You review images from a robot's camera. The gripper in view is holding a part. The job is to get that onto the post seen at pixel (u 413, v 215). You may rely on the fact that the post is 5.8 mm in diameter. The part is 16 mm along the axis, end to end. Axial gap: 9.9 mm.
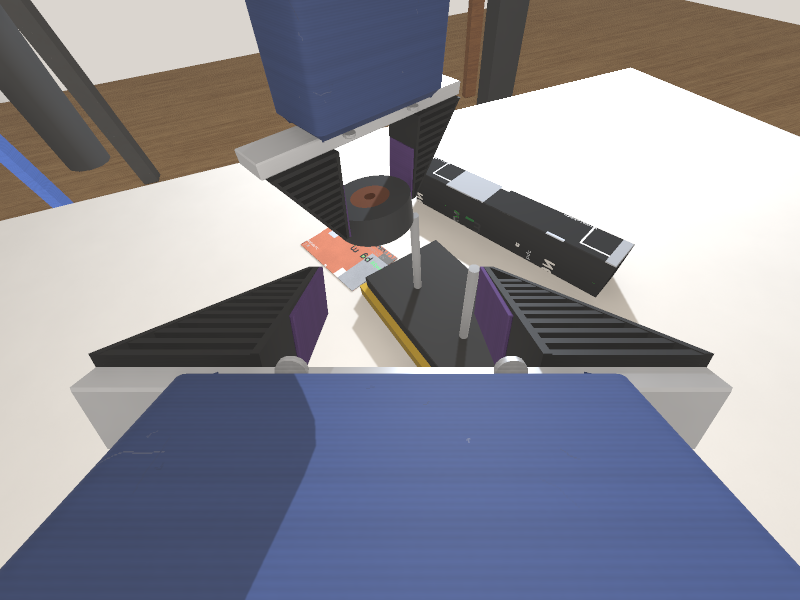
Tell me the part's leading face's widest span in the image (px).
76 px

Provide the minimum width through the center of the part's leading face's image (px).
45 px

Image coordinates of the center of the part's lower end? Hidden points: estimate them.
(375, 222)

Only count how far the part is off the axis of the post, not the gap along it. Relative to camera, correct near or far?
Far

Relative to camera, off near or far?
Near

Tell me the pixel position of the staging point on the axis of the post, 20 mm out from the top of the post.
(412, 186)

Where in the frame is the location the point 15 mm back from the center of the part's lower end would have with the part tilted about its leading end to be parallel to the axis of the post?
(371, 199)

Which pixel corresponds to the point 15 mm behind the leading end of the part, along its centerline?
(370, 198)

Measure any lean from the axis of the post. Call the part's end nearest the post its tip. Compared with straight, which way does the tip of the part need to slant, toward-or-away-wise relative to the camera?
Away from the camera

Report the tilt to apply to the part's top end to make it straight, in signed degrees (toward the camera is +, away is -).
+4°

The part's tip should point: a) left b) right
a

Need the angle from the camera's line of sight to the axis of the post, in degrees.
51 degrees

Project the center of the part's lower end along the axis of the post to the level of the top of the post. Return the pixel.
(378, 236)
